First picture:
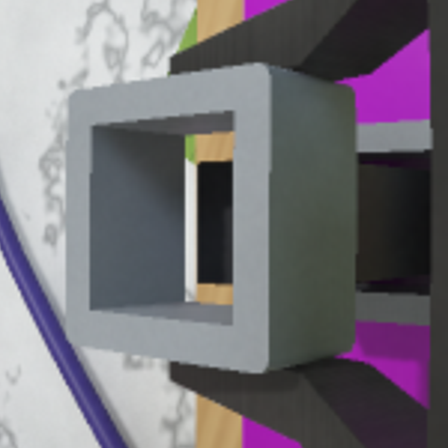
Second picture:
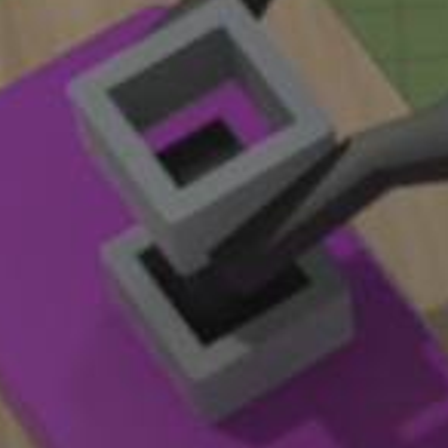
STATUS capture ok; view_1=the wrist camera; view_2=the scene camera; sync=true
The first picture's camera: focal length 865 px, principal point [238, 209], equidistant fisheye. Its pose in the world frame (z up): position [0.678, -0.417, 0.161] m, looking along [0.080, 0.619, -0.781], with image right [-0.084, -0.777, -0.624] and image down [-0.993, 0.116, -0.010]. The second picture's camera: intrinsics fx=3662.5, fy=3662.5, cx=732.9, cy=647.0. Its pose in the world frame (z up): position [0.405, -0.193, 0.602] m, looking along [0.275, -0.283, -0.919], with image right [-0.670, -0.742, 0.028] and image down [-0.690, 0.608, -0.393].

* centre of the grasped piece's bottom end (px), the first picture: [250, 218]
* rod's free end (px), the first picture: [245, 223]
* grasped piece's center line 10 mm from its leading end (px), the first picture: [198, 218]
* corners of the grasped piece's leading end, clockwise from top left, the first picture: [161, 104], [357, 83], [356, 354], [160, 332]
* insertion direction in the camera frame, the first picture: [0.62, 0.01, 0.78]
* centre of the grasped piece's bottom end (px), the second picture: [212, 160]
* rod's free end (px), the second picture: [204, 175]
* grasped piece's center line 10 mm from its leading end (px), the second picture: [205, 129]
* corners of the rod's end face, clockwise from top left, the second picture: [135, 164], [219, 115], [274, 186], [188, 236]
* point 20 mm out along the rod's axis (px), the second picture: [191, 111]
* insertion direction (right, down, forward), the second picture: [-0.03, 0.39, 0.92]
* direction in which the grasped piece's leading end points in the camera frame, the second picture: [-0.02, 0.39, 0.92]
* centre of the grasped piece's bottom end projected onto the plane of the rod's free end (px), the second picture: [213, 166]
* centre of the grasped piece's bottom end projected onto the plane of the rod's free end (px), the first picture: [258, 218]
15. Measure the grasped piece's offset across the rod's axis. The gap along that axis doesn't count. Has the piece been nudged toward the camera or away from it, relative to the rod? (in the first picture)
Toward it
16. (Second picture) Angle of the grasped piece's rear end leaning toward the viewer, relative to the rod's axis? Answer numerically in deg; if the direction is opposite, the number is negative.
0
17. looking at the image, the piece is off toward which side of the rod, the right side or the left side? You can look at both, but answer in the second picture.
the right side
